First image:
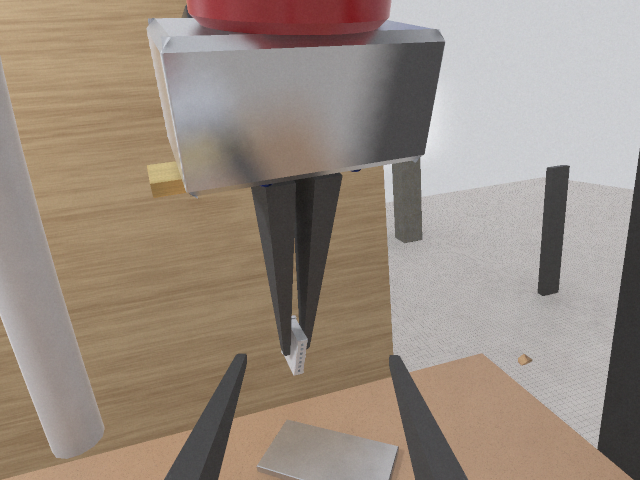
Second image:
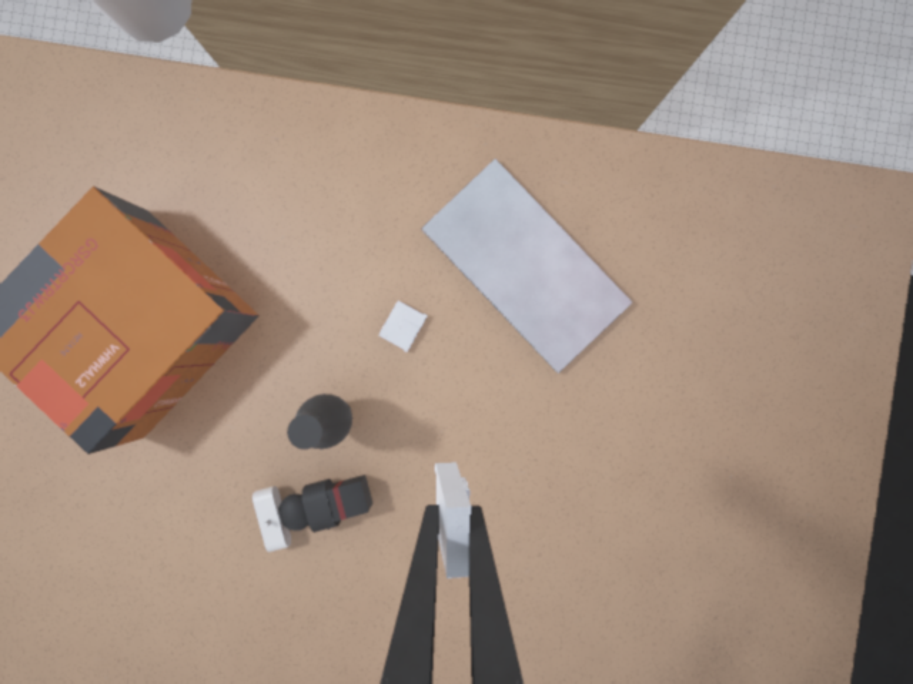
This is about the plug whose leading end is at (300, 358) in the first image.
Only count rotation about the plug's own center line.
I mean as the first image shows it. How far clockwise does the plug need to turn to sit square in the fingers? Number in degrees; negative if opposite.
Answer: -8
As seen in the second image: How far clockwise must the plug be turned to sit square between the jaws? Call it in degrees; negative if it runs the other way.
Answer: 8
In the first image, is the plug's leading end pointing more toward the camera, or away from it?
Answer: Toward
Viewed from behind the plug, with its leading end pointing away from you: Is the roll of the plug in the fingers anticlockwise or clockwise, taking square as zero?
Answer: Anticlockwise
